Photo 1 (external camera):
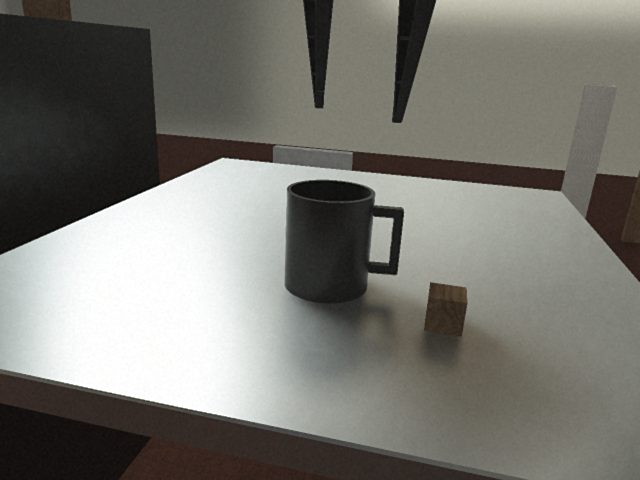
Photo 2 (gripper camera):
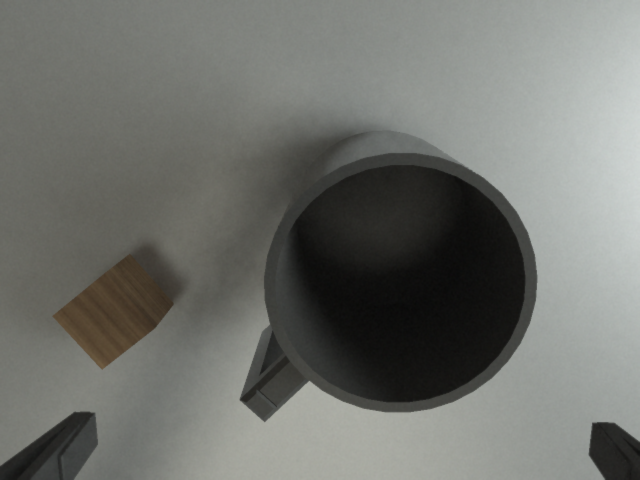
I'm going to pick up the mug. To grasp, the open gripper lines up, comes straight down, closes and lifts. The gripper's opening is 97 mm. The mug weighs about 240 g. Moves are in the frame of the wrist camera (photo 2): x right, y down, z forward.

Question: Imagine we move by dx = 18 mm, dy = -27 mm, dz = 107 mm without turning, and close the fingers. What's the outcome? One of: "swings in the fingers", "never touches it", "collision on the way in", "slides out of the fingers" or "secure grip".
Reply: secure grip

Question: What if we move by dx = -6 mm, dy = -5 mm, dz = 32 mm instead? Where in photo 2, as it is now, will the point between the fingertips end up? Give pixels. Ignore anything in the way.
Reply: [311, 373]

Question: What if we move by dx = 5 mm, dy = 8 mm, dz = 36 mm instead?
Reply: [354, 420]

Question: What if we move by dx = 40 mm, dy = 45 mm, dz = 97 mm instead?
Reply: [444, 476]

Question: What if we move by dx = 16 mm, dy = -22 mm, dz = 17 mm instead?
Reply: [411, 310]

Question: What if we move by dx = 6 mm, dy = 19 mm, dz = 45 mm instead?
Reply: [356, 450]
